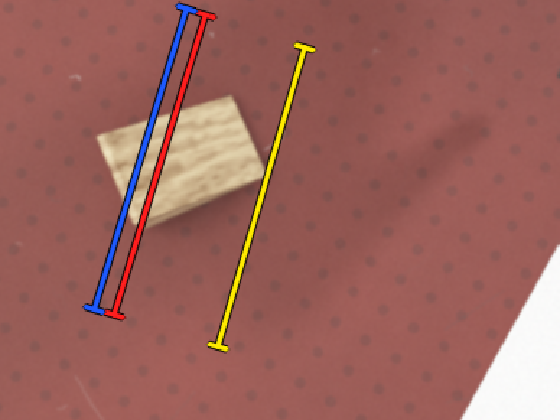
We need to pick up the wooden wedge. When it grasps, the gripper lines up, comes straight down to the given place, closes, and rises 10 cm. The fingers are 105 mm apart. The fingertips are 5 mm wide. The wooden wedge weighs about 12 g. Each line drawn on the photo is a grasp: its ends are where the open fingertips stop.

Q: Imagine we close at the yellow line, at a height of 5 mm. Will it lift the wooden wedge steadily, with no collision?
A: No
